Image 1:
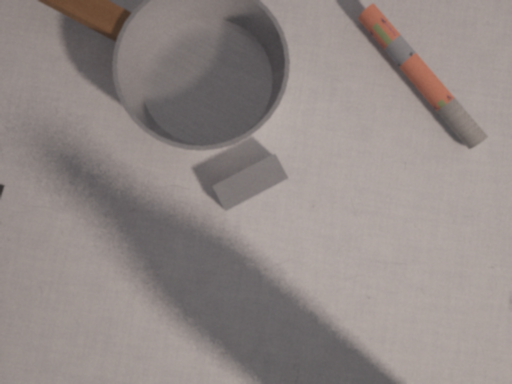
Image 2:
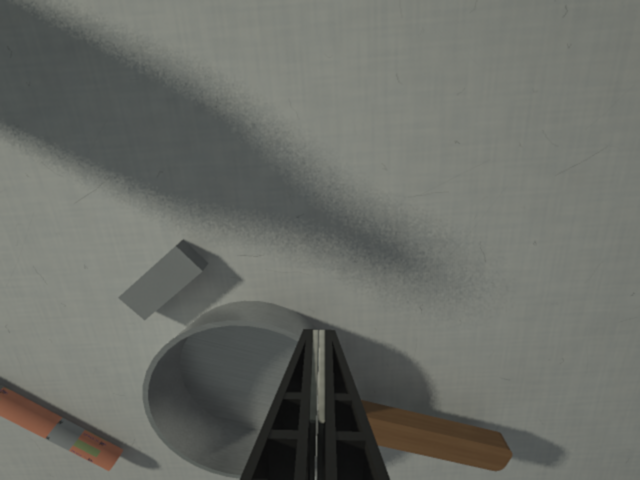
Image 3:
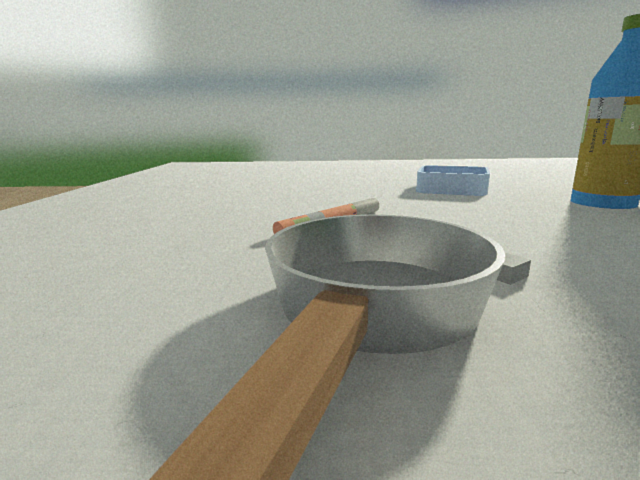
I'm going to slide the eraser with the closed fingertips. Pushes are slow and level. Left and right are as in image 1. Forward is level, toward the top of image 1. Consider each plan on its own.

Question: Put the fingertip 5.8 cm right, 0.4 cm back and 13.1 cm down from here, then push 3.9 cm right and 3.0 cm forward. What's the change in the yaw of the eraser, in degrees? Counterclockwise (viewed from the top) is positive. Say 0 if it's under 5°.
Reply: -22

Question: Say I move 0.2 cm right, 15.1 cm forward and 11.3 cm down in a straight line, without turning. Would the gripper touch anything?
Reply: Yes.

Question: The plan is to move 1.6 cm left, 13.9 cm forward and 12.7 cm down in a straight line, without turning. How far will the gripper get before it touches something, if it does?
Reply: About 18.0 cm

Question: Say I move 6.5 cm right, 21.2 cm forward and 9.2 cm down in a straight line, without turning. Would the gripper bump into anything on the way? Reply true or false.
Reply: false

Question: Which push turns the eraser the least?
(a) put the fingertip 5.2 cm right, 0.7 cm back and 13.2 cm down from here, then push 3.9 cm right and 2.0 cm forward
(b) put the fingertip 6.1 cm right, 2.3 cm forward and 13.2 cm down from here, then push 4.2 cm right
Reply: (a)

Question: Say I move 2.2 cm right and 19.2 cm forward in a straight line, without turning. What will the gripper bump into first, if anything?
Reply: Nothing

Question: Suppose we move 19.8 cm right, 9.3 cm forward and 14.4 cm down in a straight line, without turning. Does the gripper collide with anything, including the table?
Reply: Yes
